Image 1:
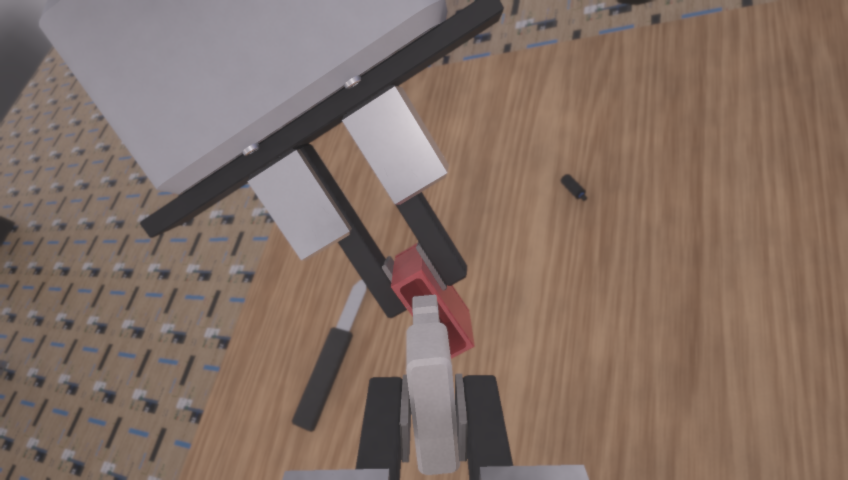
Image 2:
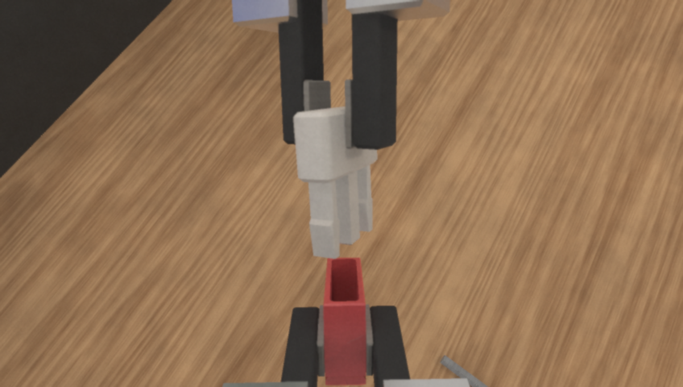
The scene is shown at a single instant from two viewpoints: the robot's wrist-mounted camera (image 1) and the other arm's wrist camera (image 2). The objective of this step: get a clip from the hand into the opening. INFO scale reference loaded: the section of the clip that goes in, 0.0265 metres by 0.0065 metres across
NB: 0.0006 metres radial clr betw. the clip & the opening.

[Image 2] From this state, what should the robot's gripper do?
Swing the clip's tail end 2.2° right, pivoting on its leading end. Twist it 26.7° counterclockwise, as seen from its tail end. Move the clip 2.5 mm farther from the camera. Then push it straight in.
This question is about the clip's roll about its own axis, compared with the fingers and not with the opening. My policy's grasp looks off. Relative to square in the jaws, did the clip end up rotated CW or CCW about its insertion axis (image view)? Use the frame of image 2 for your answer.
CCW
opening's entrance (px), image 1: (433, 318)
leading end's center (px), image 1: (428, 334)
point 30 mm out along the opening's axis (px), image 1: (435, 381)
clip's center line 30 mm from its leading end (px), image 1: (433, 405)
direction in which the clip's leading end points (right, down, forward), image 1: [-0.04, -0.34, 0.94]
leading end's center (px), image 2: (345, 241)
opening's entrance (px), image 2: (344, 277)
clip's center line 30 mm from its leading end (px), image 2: (339, 130)
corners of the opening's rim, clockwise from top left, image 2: (331, 259), (355, 258), (359, 301), (329, 301)
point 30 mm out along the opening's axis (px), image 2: (342, 173)
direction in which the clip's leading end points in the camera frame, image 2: [0.05, 0.97, 0.22]
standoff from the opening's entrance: 11.8 mm
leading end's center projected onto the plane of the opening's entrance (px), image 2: (345, 281)
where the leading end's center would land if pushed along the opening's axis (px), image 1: (428, 312)
